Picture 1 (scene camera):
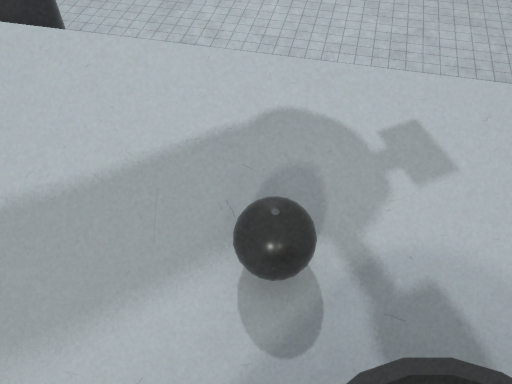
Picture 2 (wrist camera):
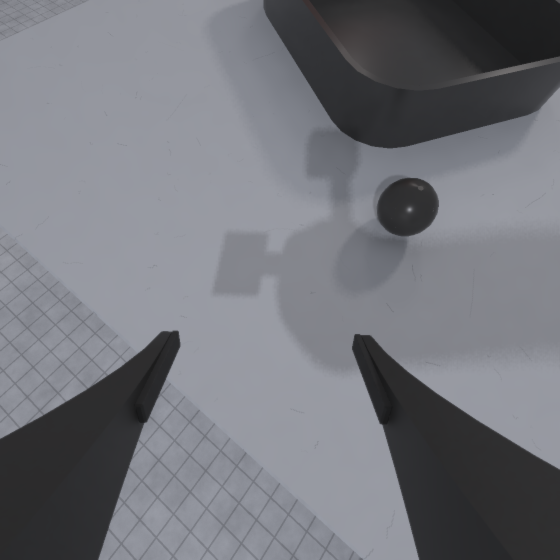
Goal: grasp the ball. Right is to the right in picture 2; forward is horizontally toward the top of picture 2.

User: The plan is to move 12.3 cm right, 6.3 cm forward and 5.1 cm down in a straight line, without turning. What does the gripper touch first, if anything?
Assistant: Nothing
